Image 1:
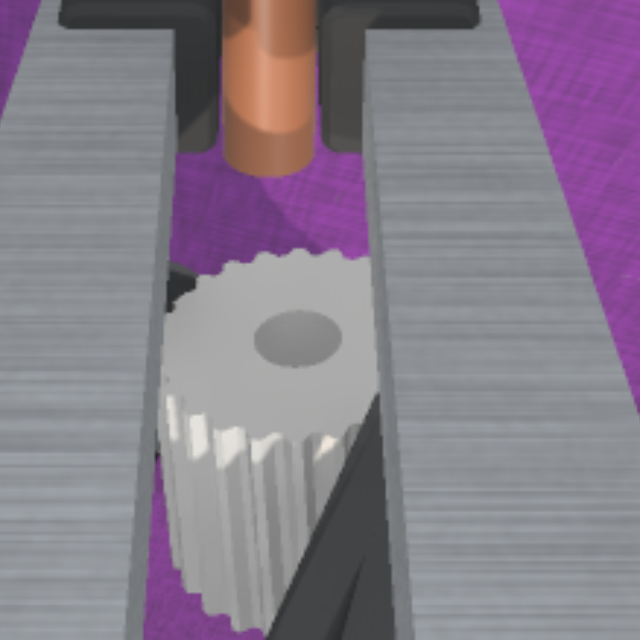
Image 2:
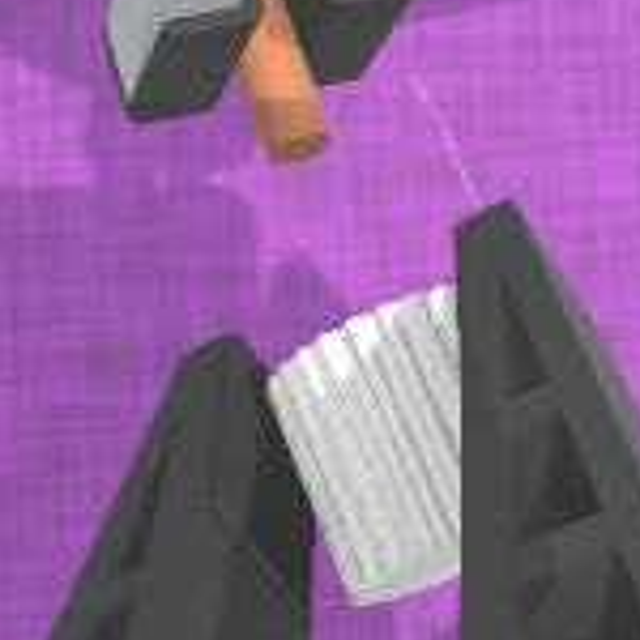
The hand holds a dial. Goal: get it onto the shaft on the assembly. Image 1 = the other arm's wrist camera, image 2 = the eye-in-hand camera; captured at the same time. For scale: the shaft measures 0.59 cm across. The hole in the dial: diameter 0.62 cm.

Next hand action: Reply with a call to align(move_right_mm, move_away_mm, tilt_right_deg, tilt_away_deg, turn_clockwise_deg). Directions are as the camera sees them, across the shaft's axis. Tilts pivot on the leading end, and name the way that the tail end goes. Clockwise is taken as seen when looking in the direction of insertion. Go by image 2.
align(-1.2, -2.9, -4, 0, 0)
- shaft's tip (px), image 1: [268, 150]
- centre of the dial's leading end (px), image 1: [297, 338]
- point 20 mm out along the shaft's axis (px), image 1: [267, 390]
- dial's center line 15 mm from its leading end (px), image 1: [308, 499]
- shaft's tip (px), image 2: [300, 149]
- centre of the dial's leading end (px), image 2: [383, 340]
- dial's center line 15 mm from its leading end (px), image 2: [457, 511]
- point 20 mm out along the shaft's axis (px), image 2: [378, 368]
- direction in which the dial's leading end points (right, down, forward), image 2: [-0.39, -0.83, 0.40]
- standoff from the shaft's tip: 17.3 mm
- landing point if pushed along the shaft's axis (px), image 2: [317, 155]
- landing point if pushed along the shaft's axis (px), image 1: [300, 131]
